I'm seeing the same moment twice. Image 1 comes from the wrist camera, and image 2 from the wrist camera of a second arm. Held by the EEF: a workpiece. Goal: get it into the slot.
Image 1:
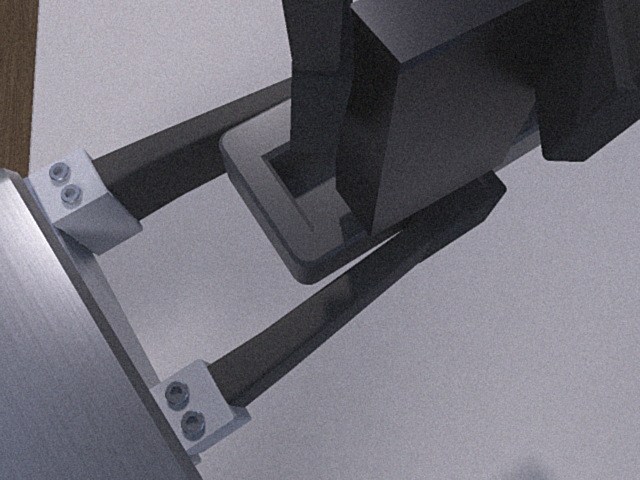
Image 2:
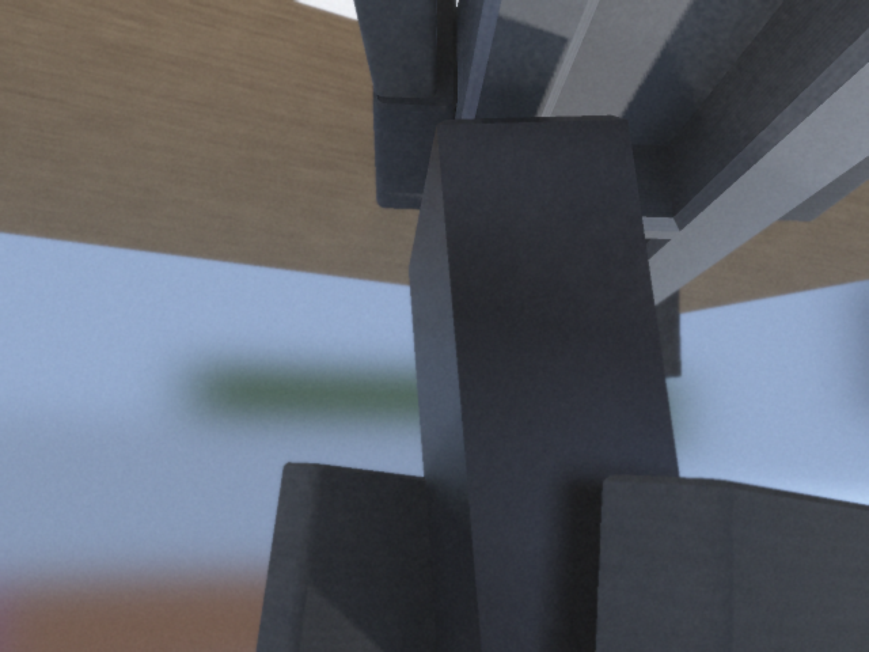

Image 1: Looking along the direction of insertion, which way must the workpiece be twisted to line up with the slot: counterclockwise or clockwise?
counterclockwise

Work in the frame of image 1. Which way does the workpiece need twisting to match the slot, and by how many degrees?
Counterclockwise, 2°

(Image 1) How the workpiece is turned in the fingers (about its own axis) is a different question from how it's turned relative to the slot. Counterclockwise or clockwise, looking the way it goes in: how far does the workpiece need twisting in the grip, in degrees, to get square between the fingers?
clockwise, 31 degrees

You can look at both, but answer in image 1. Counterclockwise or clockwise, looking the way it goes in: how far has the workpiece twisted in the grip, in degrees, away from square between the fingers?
counterclockwise, 31 degrees

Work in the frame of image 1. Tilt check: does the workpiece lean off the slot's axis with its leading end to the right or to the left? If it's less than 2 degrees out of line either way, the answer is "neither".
right

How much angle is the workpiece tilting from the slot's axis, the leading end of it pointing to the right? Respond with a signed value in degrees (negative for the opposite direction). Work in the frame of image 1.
3

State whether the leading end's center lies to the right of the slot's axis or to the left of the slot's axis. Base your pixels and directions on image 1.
right

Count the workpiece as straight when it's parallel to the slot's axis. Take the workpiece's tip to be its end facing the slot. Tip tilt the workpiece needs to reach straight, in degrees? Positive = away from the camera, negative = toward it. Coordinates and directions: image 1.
+4°

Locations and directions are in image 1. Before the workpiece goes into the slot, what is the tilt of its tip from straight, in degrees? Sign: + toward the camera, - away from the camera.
+4°

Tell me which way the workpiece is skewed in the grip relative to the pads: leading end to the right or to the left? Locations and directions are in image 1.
right

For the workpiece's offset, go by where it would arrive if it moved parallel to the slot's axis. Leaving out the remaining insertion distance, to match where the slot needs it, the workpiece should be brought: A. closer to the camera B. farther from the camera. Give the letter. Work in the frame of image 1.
B

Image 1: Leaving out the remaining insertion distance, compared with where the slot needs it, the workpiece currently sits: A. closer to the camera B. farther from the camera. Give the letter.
A

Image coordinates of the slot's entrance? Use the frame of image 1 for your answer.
[364, 148]

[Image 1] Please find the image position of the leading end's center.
[418, 178]

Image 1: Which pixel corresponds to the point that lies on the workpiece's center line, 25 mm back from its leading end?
[437, 115]

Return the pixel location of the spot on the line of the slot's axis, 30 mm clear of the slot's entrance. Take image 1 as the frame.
[377, 78]

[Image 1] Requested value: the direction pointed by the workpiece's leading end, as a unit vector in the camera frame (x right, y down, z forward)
[0.01, 0.43, 0.90]

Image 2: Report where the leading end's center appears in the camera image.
[491, 203]

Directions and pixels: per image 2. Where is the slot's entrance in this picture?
[653, 144]

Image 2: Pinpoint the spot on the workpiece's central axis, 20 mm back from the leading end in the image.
[508, 382]

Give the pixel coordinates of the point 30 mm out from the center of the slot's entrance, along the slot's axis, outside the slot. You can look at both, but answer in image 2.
[672, 424]

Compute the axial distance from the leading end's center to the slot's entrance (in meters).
0.0054

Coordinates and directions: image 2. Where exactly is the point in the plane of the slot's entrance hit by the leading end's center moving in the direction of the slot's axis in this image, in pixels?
[490, 158]

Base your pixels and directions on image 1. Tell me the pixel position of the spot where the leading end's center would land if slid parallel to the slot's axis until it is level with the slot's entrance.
[414, 187]

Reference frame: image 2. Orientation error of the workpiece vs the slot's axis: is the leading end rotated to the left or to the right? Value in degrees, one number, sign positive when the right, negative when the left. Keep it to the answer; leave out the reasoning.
-5

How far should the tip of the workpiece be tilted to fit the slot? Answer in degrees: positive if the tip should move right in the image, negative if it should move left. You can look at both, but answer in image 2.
+5°
